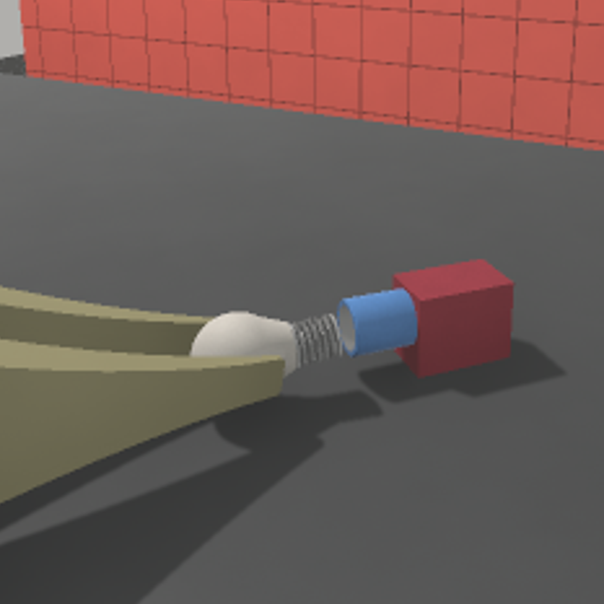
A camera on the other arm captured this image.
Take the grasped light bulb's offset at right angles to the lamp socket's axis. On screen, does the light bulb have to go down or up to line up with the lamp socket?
Up
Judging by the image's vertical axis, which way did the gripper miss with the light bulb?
Down
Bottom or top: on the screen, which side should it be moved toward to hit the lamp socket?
top
